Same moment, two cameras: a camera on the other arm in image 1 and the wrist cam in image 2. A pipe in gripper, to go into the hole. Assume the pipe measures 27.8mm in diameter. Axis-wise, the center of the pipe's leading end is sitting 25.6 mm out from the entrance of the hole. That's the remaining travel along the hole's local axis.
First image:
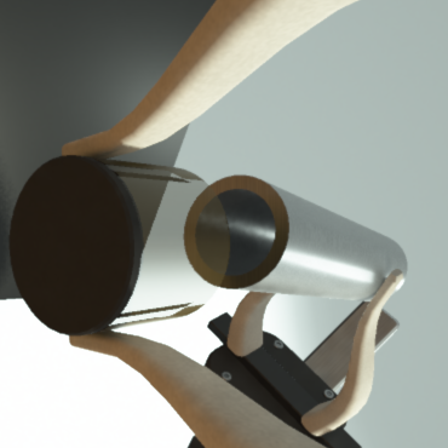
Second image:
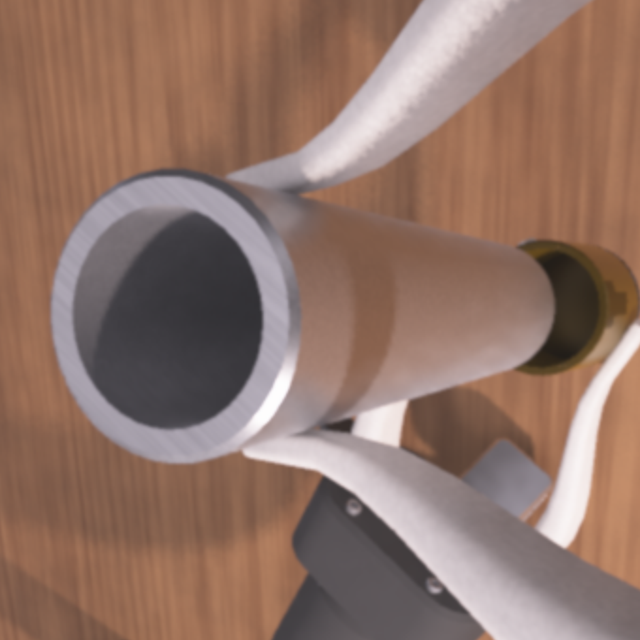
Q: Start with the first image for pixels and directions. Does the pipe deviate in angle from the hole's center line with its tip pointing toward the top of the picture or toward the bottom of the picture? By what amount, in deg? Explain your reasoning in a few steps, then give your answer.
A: Tip at (233, 232)
50 mm back along its center line: (304, 250)
If it were straight, that would be at (321, 231)
The difference has a component of 18.9 px toward the bottom of the picture
At about 3.3 px/mm, that's 18.9 / 3.3 = 5.7 mm
Its tail end leans asin(5.7 / 50) = 7° that way, so its tip points toward the top of the picture
=> 7° up
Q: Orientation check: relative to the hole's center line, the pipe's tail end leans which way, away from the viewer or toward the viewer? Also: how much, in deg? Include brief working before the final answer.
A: Tip at (233, 232)
50 mm back along its center line: (304, 250)
If it were straight, that would be at (321, 231)
The difference has a component of 15.9 px away from the viewer
At about 3.15 px/mm, that's 15.9 / 3.15 = 5.0 mm
Its tail end leans asin(5.0 / 50) = 6° that way, so its tip points toward the viewer
=> 6° away
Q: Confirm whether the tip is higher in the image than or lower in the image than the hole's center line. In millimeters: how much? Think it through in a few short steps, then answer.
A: Tip at (233, 232), hole at (166, 243)
Gap along the axis ≈ 25.6 mm
Pushed straight in, it lands at (169, 232)
Its miss has a component of 11.0 px toward the top of the picture
Scale that way ≈ 4.74 px/mm
Offset = 11.0 / 4.74 = 2.3 mm
=> 2.3 mm higher
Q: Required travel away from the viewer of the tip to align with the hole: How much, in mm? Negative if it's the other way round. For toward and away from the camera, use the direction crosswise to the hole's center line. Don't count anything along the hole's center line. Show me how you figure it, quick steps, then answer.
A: The first image: tip at (233, 232), hole at (166, 243)
The second image: tip at (489, 308), hole at (540, 308)
Let g be the gap along the axis, d the offset away from the first image's camera, and s the offset downward in the first image
s ≈ -2.3 mm
In the first image it looks 16.3 mm out along the axis: 0.61 g - 0.79 d - 0.01 s = 16.3
In the second image it looks -0.8 mm across the axis (down is positive): -0.77 d + 0.64 s = -0.8
Solving: g = 25.6 mm, d = -0.9 mm
=> 0.9
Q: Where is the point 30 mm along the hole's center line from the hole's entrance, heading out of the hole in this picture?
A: (239, 241)
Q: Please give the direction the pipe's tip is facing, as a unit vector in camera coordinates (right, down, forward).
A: [-0.60, -0.02, -0.80]
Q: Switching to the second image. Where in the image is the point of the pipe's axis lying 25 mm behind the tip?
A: (458, 309)
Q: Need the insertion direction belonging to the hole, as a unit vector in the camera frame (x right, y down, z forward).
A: [0.54, -0.13, 0.83]
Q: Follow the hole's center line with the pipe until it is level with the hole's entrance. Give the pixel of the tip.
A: (530, 305)
